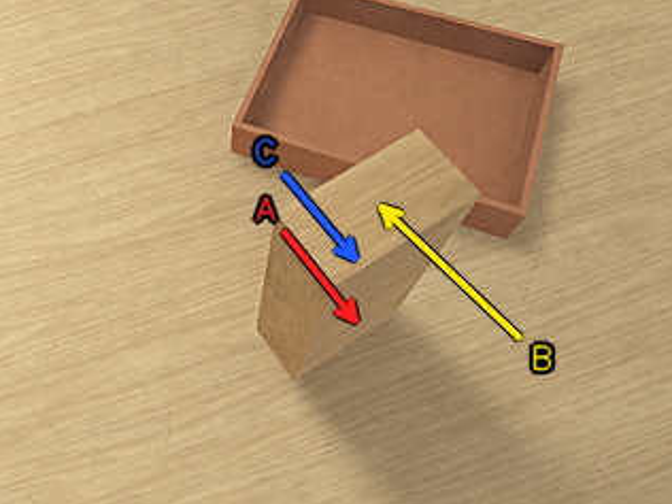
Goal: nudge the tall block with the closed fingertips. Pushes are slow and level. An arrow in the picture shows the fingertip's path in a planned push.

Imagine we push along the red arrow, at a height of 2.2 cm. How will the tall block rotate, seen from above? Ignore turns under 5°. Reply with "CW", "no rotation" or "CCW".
CW
